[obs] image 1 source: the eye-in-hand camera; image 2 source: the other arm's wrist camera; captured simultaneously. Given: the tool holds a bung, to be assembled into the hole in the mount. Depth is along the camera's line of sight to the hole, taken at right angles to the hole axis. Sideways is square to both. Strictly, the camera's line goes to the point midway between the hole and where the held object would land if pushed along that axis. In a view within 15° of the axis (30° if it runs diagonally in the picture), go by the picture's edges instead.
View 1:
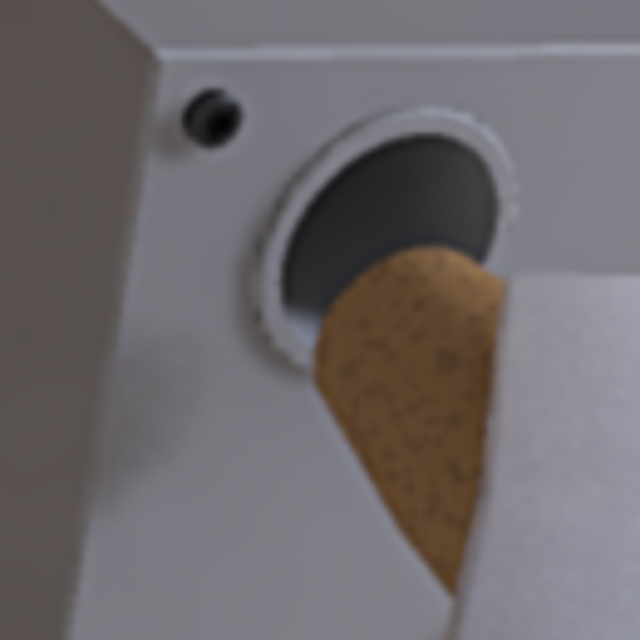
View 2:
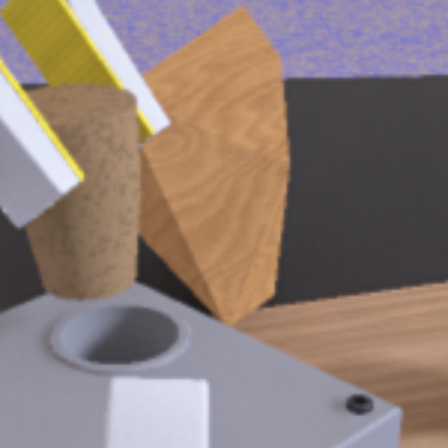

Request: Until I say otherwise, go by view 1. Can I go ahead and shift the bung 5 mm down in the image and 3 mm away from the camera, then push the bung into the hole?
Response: Not yet. That move goes the wrong way. Move the bung 5 mm up in the image and 3 mm away from the camera. Then guide it straight in.
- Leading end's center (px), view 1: (401, 335)
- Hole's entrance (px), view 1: (393, 249)
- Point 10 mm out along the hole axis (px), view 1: (455, 305)
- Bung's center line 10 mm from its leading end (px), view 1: (464, 399)
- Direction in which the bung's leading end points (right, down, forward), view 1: [-0.61, -0.59, 0.53]
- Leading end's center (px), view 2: (89, 280)
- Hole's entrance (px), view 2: (119, 333)
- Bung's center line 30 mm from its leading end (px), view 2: (71, 126)
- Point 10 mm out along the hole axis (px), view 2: (116, 288)
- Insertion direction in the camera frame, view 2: [0.01, 0.81, 0.59]
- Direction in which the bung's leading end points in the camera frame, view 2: [0.04, 0.82, 0.57]
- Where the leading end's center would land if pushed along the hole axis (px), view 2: (93, 327)
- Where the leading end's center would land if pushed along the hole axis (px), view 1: (337, 274)
